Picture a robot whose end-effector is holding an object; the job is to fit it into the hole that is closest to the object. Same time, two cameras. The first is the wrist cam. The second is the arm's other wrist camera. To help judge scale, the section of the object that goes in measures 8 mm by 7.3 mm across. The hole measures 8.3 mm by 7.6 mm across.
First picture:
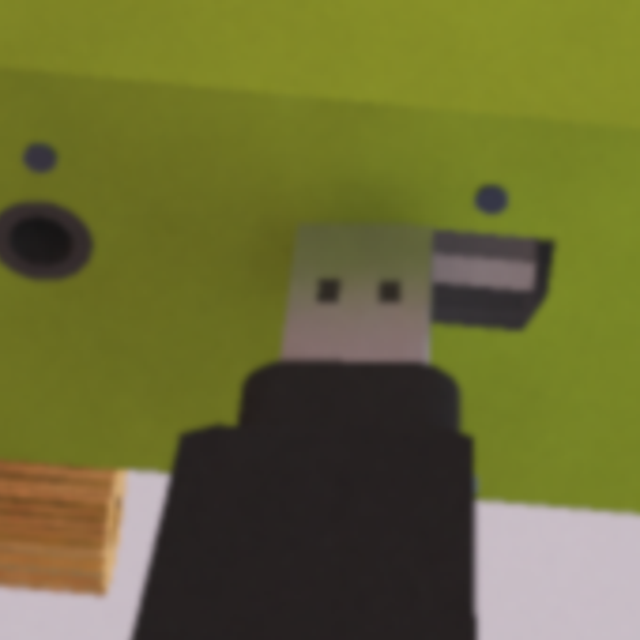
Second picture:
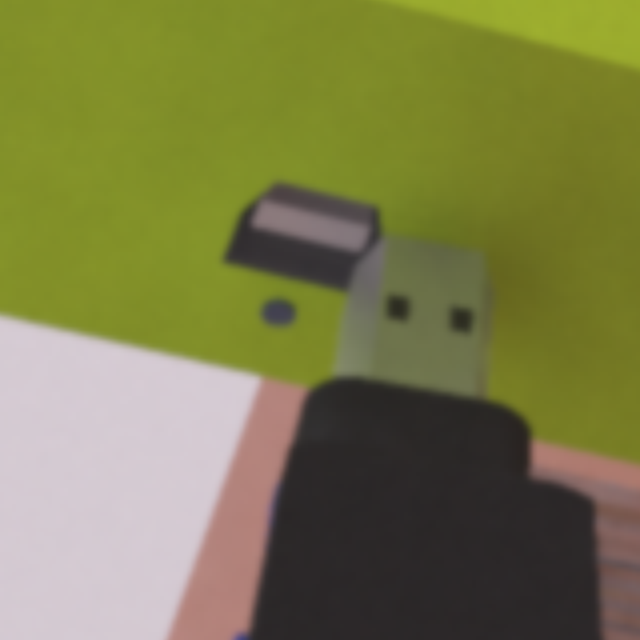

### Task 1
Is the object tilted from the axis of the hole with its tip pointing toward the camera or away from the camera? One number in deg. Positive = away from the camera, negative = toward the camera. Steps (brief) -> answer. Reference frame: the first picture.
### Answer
Tip at (367, 265)
10 mm back along its center line: (356, 391)
If it were straight, that would be at (353, 383)
The difference has a component of 8.6 px away from the camera
At about 12.96 px/mm, that's 8.6 / 12.96 = 0.7 mm
Its rear end leans asin(0.7 / 10) = 4° that way, so its tip points toward the camera
Answer: -4
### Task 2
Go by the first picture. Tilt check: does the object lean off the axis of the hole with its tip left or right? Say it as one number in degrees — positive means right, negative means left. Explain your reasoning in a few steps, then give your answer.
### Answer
Tip at (367, 265)
10 mm back along its center line: (356, 391)
If it were straight, that would be at (353, 383)
The difference has a component of 3.1 px right
At about 17.65 px/mm, that's 3.1 / 17.65 = 0.2 mm
Its rear end leans asin(0.2 / 10) = 1° that way, so its tip points left
Answer: -1
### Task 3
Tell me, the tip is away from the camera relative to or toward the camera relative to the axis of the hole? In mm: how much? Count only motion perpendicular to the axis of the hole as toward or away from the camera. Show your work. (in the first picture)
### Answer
The first picture: tip at (367, 265), hole at (481, 281)
The second picture: tip at (422, 285), hole at (309, 237)
Let g be the gap along the axis, d the offset away from the first picture's camera, and s the offset to the right in the first picture
s ≈ -7.0 mm
In the first picture it looks -0.6 mm out along the axis: 0.66 g + 0.75 d + 0.03 s = -0.6
In the second picture it looks 1.9 mm out along the axis: 0.75 g - 0.66 d - 0.11 s = 1.9
Solving: g = 0.6 mm, d = -1.0 mm
Answer: toward, 1.0 mm
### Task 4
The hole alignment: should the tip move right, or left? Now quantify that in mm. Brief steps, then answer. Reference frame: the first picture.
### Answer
Tip at (367, 265), hole at (481, 281)
Gap along the axis ≈ 0.6 mm
Pushed straight in, it lands at (368, 258)
Its miss has a component of 114.7 px left
Scale that way ≈ 16.47 px/mm
Offset = 114.7 / 16.47 = 7.0 mm
Answer: right, 7.0 mm
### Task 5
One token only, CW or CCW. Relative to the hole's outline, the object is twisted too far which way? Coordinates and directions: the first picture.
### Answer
CCW
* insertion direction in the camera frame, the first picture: [0.01, -0.52, 0.86]
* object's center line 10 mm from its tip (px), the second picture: (410, 419)
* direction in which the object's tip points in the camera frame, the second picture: [0.00, -0.57, 0.82]
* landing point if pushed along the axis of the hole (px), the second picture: (423, 277)
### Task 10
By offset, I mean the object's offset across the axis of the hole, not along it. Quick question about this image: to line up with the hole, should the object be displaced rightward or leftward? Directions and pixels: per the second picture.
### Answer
It should be displaced leftward.
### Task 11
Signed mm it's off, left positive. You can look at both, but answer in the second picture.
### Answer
-6.6 mm
